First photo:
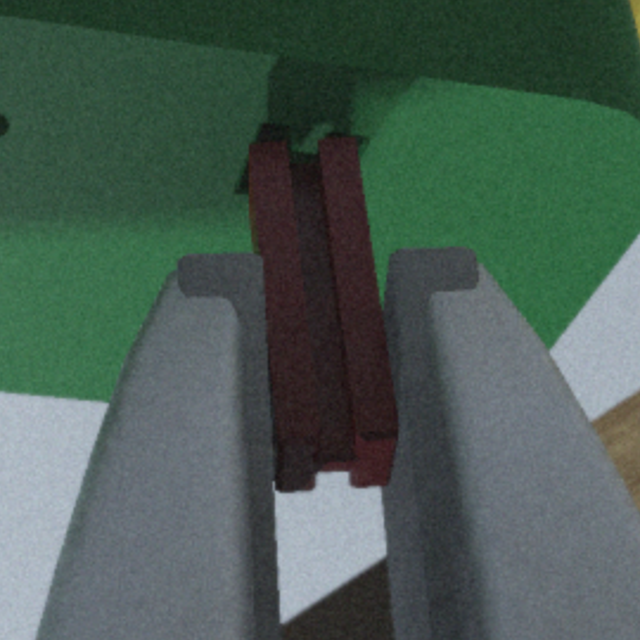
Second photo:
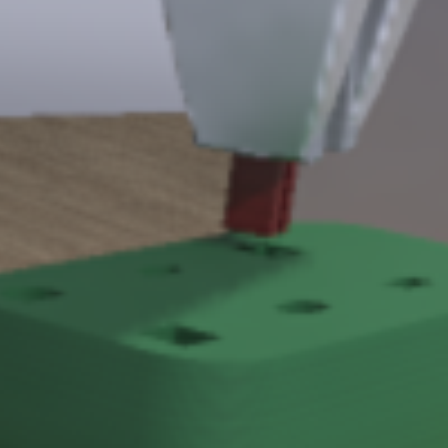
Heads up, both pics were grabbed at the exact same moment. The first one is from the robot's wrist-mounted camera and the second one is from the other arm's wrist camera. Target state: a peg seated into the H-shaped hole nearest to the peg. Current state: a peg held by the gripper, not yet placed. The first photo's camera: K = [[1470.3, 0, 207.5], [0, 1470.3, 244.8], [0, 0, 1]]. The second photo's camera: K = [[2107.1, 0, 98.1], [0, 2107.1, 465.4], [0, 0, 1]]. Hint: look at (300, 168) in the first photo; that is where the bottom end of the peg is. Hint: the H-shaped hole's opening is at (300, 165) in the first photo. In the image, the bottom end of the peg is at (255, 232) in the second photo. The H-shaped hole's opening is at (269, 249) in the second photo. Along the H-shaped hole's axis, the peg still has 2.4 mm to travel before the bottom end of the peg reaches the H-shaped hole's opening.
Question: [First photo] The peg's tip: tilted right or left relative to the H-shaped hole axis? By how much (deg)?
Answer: 2.3° left
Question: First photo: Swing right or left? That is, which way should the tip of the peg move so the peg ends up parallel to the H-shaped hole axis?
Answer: Right
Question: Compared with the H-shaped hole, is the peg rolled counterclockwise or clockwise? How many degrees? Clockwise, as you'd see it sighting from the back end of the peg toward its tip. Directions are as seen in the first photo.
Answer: 14.0° counterclockwise
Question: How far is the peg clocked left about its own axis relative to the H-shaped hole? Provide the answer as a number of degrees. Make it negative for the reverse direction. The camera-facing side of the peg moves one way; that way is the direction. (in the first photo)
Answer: 14.0
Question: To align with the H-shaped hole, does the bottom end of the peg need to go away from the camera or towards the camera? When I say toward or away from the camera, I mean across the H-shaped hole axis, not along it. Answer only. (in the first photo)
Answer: Away
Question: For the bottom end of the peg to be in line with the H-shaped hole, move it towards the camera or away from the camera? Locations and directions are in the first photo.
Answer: Away
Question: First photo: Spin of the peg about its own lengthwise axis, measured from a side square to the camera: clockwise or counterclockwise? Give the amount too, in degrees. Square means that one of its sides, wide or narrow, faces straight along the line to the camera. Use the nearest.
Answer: 6.0° clockwise
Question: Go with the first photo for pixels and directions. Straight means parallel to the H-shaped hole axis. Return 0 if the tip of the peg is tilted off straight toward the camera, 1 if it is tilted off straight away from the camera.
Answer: 0
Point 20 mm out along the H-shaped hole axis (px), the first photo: (315, 382)
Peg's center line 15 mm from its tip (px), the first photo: (320, 335)
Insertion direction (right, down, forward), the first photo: [-0.02, -0.81, 0.59]
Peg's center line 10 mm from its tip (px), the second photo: (264, 168)
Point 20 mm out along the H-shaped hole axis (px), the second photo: (282, 121)
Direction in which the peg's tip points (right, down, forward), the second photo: [-0.12, 0.95, 0.28]
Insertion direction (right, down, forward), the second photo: [-0.07, 0.95, 0.31]
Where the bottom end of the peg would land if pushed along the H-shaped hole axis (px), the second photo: (253, 247)
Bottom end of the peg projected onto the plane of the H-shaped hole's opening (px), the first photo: (298, 145)
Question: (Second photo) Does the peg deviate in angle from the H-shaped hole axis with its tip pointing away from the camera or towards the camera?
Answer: Towards
